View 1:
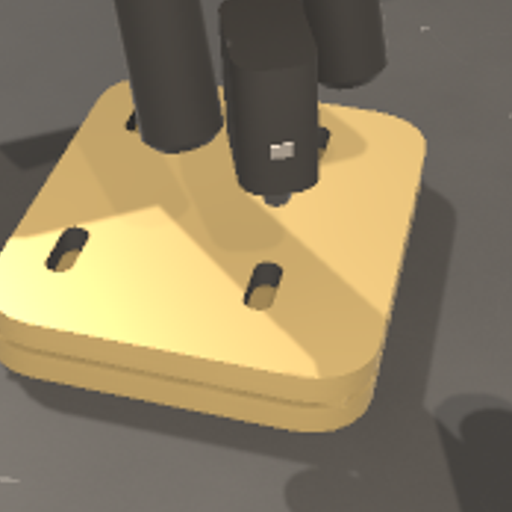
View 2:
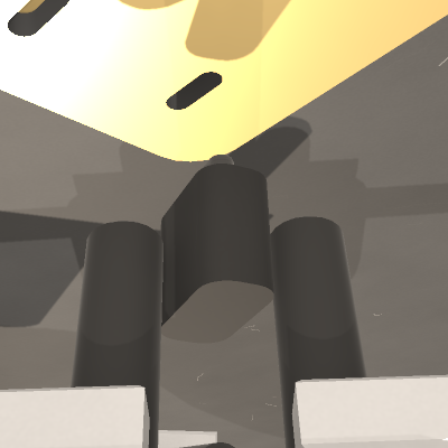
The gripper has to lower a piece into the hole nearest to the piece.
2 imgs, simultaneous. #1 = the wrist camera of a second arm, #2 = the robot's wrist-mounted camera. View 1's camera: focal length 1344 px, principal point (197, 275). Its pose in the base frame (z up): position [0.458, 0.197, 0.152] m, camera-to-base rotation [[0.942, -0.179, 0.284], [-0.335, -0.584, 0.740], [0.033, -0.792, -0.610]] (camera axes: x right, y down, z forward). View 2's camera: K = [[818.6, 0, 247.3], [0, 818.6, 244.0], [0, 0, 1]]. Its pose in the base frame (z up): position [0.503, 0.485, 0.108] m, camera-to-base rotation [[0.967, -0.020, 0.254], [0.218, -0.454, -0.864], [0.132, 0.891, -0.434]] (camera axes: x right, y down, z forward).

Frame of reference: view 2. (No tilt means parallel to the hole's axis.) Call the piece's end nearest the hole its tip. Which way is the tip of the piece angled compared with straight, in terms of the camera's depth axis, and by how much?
Away from the camera, 3°

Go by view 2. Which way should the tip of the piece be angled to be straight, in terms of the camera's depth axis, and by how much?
Toward the camera, 3°

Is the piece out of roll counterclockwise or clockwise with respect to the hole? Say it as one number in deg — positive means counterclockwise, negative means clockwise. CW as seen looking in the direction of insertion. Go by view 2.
20

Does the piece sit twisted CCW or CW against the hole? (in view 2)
It sits twisted 20° CCW.

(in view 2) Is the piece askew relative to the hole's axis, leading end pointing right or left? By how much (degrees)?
5° right

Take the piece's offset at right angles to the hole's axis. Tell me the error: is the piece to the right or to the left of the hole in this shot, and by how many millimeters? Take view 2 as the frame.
To the right, 1 millimeter

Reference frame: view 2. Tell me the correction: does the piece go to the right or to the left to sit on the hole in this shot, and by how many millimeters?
To the left, 1 millimeter

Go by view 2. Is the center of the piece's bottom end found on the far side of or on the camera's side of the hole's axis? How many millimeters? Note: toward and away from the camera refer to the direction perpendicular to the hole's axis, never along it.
1 mm to the camera's side

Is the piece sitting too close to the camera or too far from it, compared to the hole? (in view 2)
Too close

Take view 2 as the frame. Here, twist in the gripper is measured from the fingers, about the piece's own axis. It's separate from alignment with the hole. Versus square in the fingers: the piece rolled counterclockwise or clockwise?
Clockwise

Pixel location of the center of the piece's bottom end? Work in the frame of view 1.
(273, 185)

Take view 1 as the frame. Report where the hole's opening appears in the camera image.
(263, 285)

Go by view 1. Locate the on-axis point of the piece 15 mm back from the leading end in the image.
(269, 104)

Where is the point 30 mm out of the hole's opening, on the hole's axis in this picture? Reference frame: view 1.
(275, 133)

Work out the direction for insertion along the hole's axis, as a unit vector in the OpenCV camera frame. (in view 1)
[-0.03, 0.79, 0.61]

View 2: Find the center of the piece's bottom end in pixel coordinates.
(211, 173)

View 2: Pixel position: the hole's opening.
(193, 91)

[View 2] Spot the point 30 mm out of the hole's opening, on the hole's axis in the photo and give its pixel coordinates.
(211, 229)

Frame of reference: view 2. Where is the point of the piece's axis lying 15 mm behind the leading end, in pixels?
(213, 245)

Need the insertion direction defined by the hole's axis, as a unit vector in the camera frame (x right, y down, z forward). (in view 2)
[-0.13, -0.89, 0.43]

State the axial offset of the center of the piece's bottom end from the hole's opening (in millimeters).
19

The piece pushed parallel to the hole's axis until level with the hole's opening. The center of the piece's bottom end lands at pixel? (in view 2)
(200, 87)

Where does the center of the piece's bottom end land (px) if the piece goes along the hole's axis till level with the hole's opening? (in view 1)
(265, 279)

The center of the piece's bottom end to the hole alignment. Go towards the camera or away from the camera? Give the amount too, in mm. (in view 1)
2 mm towards

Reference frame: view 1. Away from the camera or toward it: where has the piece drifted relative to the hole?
Away from it
